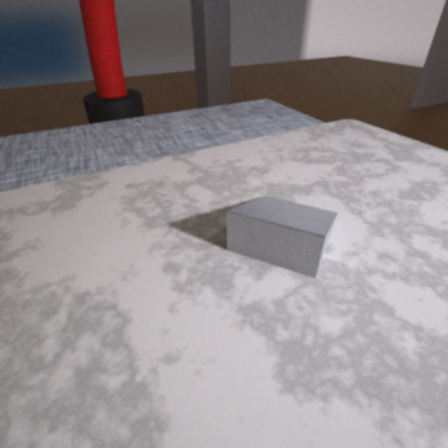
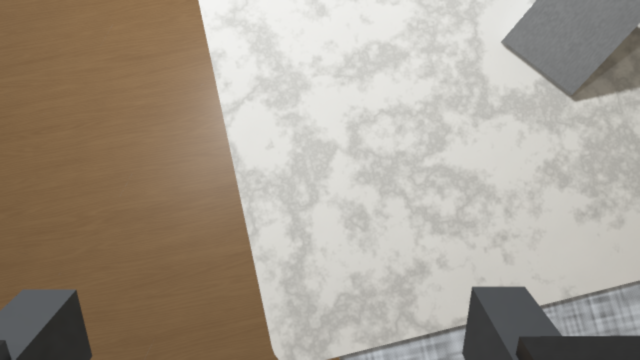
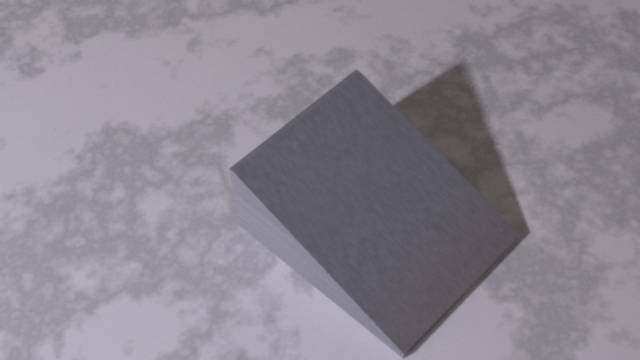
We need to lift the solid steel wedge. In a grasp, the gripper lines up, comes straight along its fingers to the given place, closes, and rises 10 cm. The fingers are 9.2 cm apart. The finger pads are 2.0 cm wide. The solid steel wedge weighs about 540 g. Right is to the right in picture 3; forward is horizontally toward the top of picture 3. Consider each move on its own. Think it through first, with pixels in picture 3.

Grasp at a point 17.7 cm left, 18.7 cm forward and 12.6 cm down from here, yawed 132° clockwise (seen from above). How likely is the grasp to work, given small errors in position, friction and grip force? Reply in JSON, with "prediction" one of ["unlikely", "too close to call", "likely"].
Open fingertips: (197, 83) and (416, 248)
Their height above the table: 3.7 cm
Way in: clear.
Between the pads: nothing. They close 0.3 cm short of it.
Answer: {"prediction": "unlikely"}

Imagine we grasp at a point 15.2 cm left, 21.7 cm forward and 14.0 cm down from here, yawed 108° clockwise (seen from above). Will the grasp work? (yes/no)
Open fingertips: (247, 81) and (514, 147)
Their height above the table: 2.4 cm
Way in: clear.
The fingers overlap it by 1.2 cm from their tips.
They meet a corner or a slope.
That's too steep for friction to hold.
Answer: no
